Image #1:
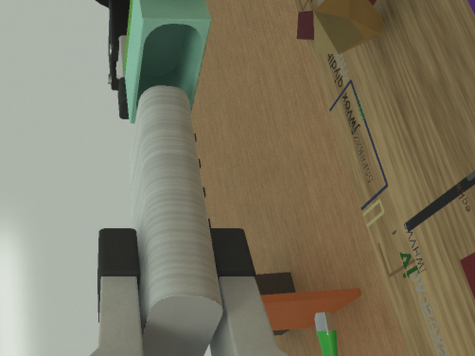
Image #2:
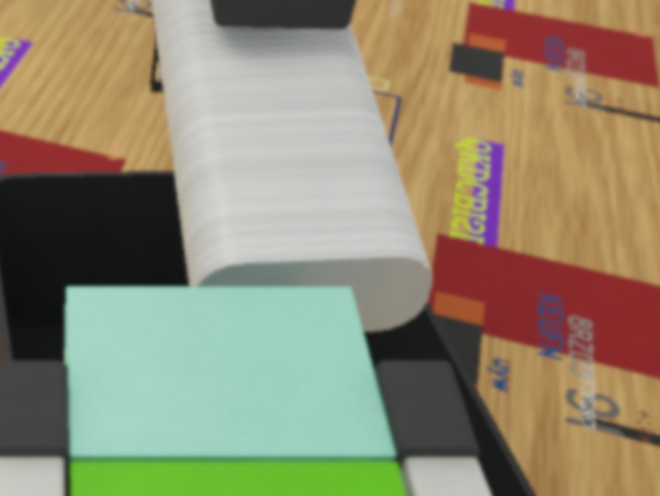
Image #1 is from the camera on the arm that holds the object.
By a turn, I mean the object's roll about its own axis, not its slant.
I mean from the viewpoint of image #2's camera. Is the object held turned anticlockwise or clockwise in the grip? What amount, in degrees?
Anticlockwise, 5 degrees
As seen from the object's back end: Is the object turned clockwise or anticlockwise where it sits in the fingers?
Clockwise
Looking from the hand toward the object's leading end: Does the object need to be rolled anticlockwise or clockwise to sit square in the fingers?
Anticlockwise
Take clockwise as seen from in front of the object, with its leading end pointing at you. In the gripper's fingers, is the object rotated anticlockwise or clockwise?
Anticlockwise
